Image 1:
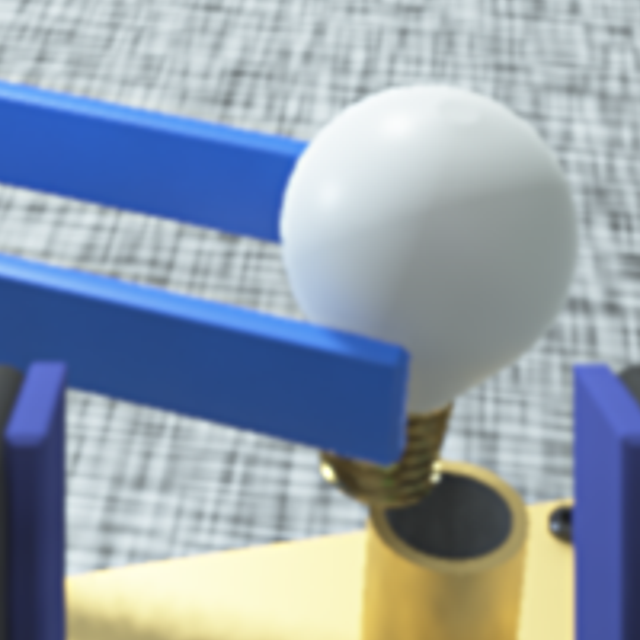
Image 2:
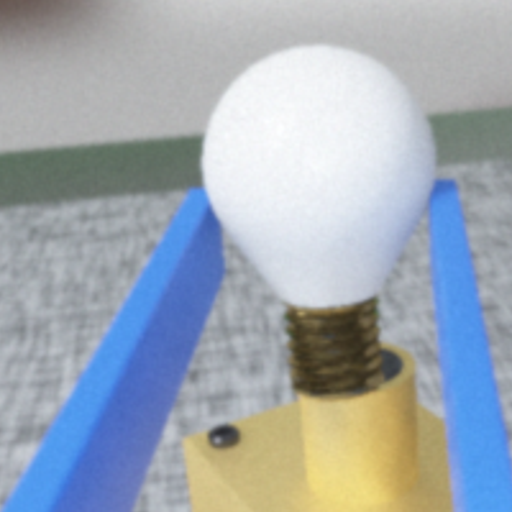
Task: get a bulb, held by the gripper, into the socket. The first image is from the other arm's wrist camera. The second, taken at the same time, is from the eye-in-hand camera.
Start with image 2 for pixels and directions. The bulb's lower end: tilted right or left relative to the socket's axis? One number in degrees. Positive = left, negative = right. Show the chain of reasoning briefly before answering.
Lower end at [337, 384]
30 mm back along its center line: [321, 180]
If it were straight, that would be at [323, 186]
The difference has a component of 2.1 px left
At about 7.38 px/mm, that's 2.1 / 7.38 = 0.3 mm
Its tail end leans asin(0.3 / 30) = 1° that way, so its lower end points right
Answer: -1
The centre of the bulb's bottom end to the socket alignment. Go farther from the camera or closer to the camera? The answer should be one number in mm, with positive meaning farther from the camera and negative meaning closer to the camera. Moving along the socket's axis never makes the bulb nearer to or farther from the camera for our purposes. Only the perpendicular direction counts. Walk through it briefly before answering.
Image 2: lower end at [337, 384], socket at [357, 366]
Image 1: lower end at [375, 467], socket at [448, 514]
Let g be the gap along the axis, d the offset away from image 2's camera, and s the offset to the right in image 2
s ≈ -3.1 mm
In image 2 it looks -2.5 mm out along the axis: 0.89 g + 0.46 d + 0.01 s = -2.5
In image 1 it looks -8.6 mm across the axis (right is positive): 1.0 d - 0.09 s = -8.6
Solving: g = 1.8 mm, d = -8.9 mm
Answer: 8.9
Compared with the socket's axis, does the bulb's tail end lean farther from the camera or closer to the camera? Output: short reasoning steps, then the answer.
If it were straight, the bulb would be seen about 62° from end-on
It's seen about 69° from end-on
Its tail end leans 69 - 62 = 7° farther from the camera, so its lower end points closer to the camera
Answer: Farther
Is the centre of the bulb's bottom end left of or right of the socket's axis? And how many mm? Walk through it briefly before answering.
Lower end at [337, 384], socket at [357, 366]
Gap along the axis ≈ 1.8 mm
Pushed straight in, it lands at [337, 395]
Its miss has a component of 21.0 px left
Scale that way ≈ 6.7 px/mm
Offset = 21.0 / 6.7 = 3.1 mm
Answer: Left, 3.1 mm
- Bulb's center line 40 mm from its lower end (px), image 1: [443, 174]
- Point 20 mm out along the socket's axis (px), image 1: [461, 368]
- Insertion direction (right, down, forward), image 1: [-0.02, 0.92, 0.40]
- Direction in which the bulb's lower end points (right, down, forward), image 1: [-0.15, 0.90, 0.41]
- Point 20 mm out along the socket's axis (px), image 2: [349, 244]
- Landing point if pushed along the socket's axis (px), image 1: [375, 480]
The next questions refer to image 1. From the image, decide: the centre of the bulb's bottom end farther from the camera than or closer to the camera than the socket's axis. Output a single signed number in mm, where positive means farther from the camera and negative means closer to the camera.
4.2
